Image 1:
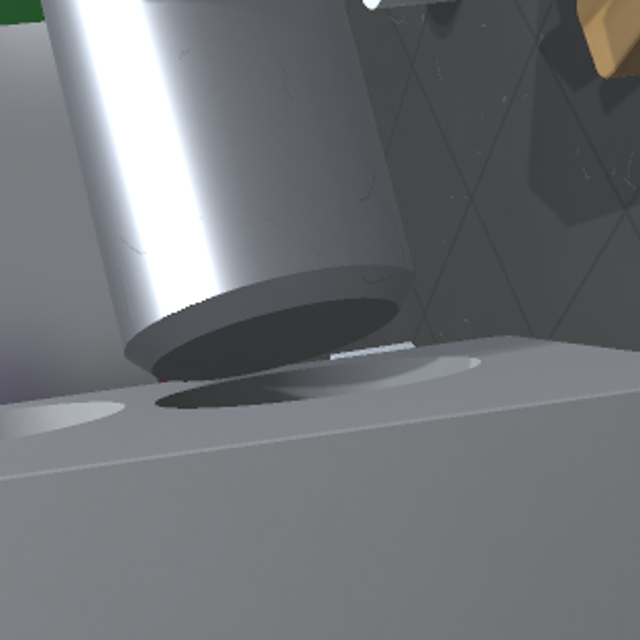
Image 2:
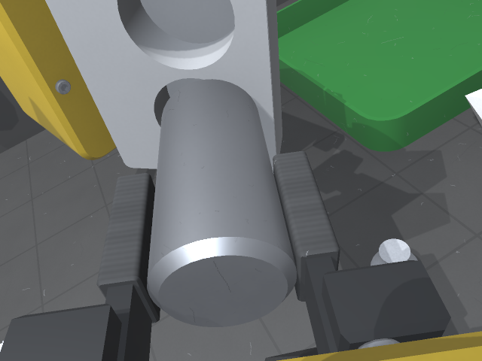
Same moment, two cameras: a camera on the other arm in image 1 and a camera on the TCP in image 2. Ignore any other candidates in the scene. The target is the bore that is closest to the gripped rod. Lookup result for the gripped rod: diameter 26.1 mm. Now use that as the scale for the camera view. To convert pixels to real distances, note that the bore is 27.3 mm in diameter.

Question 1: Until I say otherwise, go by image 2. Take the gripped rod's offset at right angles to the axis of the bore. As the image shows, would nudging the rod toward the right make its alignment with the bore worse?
Yes

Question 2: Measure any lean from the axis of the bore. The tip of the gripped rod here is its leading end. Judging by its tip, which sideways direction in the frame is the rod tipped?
Left

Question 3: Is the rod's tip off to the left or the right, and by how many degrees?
The left, 12°

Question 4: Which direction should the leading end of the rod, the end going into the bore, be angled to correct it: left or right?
right

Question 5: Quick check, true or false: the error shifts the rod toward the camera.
True

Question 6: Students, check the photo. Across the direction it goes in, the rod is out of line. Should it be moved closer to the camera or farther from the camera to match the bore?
Farther

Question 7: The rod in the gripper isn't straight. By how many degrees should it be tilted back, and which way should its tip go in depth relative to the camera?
12°, tip toward the camera

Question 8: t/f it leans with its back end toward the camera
true

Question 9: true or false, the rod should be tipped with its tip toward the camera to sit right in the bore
true
